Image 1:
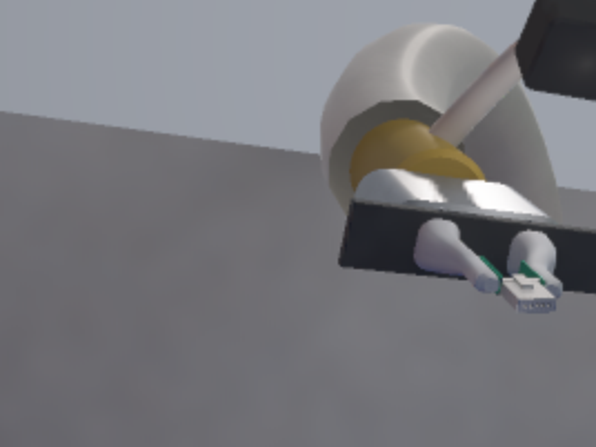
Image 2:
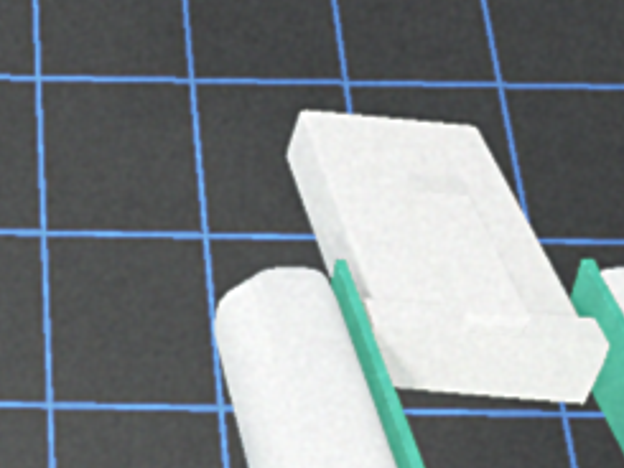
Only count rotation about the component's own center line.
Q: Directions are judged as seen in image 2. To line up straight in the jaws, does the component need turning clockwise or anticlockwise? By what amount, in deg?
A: 7° anticlockwise

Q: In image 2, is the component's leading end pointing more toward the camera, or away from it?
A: away

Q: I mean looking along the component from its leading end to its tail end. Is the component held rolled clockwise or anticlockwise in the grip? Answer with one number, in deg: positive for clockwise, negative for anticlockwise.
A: -7

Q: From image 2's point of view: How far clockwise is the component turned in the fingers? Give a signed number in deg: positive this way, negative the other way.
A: +7

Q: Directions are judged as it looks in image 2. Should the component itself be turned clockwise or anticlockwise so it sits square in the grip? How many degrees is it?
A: 7° anticlockwise
